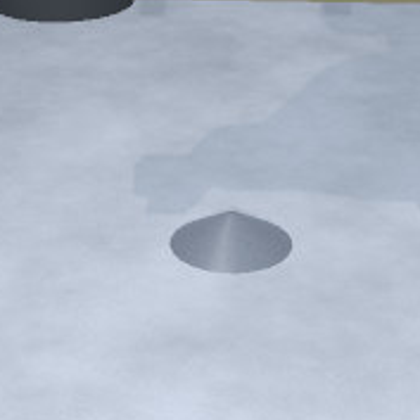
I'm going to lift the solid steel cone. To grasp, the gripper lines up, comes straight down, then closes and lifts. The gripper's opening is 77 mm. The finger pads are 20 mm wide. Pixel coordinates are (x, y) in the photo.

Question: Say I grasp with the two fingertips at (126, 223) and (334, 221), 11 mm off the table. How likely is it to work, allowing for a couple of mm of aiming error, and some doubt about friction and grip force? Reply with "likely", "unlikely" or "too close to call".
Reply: unlikely
